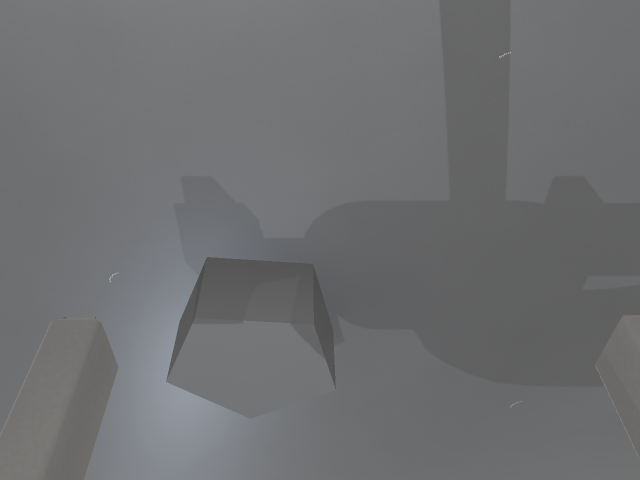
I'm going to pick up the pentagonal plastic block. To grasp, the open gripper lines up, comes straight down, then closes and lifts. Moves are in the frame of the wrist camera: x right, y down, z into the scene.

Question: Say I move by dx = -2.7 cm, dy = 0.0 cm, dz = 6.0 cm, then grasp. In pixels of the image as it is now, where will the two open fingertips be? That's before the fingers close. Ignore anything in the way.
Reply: [98, 301] and [412, 299]

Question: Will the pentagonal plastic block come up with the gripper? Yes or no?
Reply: Yes

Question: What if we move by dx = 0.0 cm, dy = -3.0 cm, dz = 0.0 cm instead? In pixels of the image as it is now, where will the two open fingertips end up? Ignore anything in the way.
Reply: [113, 178] and [602, 178]

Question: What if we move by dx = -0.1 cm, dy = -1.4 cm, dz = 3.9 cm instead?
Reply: [167, 257] and [524, 256]

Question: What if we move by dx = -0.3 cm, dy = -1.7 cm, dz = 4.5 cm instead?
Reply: [162, 244] and [507, 243]
